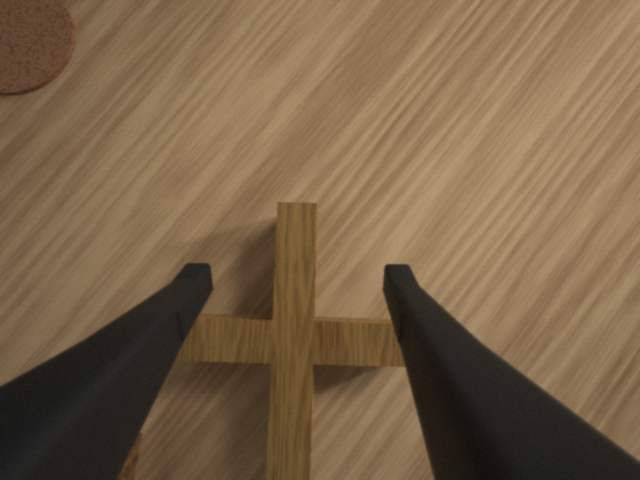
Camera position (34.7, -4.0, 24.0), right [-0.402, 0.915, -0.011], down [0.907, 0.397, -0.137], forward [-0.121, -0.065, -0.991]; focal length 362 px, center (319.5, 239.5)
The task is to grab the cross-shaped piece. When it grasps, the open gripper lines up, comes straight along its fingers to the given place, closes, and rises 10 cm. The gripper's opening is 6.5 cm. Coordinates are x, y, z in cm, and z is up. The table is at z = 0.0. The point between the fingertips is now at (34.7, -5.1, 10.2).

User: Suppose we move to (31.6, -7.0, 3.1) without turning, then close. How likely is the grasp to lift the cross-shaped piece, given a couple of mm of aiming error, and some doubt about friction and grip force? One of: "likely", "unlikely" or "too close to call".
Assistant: likely

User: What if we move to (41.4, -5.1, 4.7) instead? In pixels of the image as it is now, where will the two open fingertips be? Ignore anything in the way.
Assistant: (187, 401) and (315, 403)

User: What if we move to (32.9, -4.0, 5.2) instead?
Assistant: (276, 257) and (401, 257)
